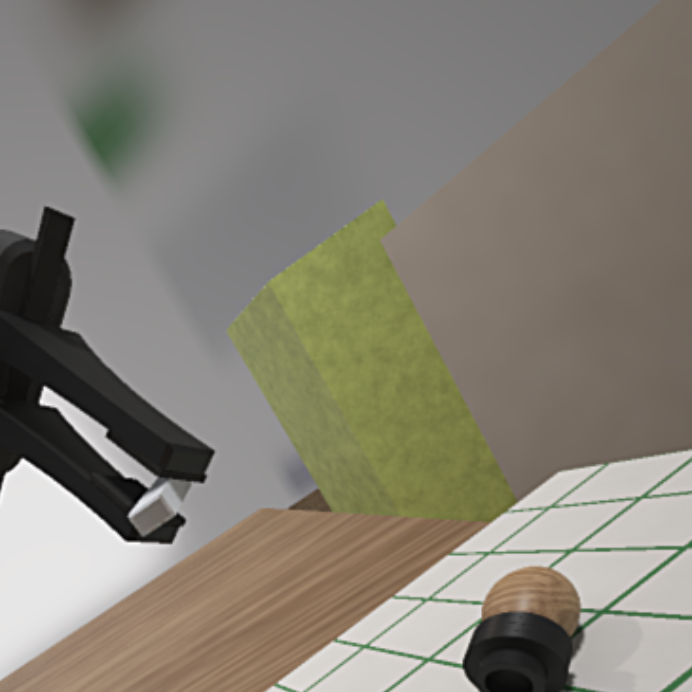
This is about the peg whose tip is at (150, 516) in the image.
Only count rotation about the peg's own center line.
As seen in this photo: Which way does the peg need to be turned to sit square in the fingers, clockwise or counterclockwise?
Counterclockwise
